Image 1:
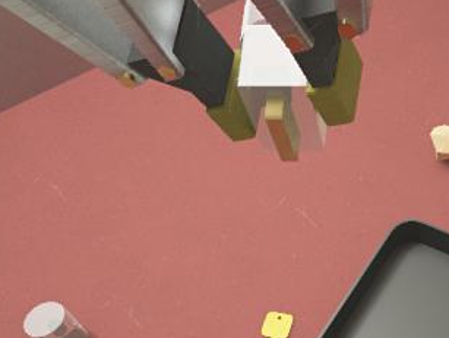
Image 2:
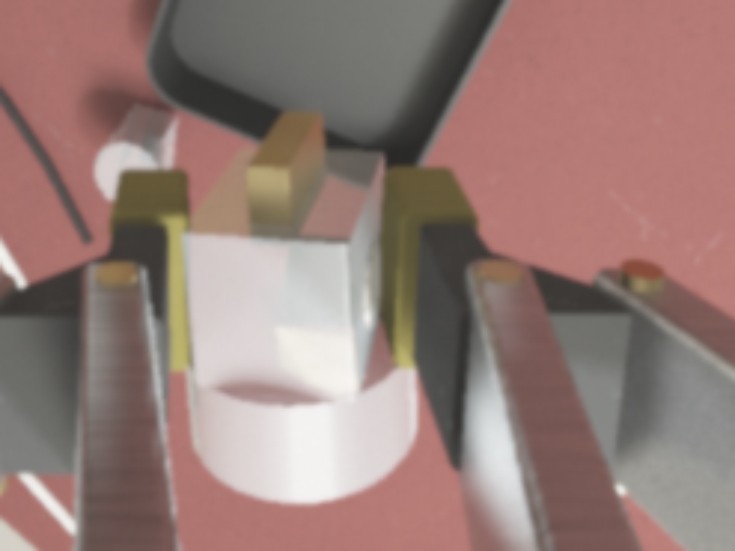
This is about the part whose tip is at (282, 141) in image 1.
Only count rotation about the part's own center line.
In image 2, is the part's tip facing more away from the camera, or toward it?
toward
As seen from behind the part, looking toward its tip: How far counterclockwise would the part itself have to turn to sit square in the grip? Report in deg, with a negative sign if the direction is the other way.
-18
